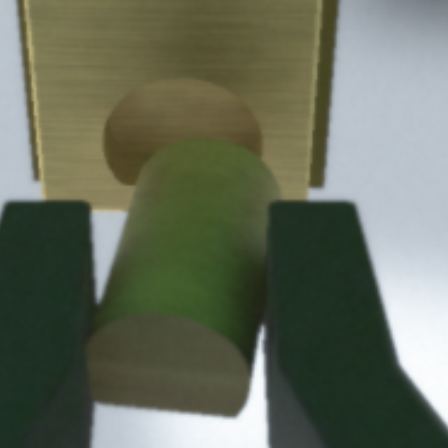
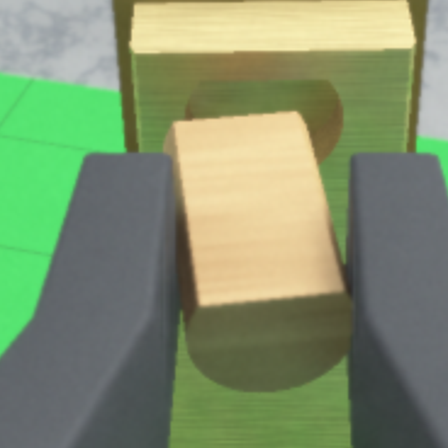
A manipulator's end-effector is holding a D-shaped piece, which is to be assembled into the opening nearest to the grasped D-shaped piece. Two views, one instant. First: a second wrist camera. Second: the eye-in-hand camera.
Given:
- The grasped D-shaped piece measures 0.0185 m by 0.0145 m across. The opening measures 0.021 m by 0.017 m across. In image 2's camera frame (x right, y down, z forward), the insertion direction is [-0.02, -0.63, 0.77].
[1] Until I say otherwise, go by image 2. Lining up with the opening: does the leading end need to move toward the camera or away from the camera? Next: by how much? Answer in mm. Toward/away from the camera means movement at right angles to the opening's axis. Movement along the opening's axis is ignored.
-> 2 mm away
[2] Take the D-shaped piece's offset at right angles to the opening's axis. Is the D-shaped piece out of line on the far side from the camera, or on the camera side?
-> On the camera side, 2 mm.
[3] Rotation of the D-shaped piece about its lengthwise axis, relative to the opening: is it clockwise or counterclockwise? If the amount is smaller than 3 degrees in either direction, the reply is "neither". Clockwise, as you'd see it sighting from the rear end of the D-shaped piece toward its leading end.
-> neither
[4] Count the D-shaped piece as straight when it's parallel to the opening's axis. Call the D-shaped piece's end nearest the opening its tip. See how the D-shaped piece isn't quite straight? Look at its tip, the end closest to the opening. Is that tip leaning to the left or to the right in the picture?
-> Left
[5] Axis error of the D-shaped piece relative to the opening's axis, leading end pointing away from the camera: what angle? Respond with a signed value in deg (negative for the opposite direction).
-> -0.3
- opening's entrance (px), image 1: (182, 146)
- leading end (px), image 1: (208, 198)
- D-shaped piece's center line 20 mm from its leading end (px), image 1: (184, 302)
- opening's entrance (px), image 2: (264, 121)
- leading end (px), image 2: (236, 150)
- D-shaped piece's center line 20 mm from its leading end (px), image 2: (257, 256)
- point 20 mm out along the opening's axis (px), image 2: (268, 219)
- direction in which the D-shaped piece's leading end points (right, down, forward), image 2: [-0.13, -0.63, 0.76]
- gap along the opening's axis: 9 mm
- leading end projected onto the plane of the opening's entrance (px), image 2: (235, 110)
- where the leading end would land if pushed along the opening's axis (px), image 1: (210, 158)
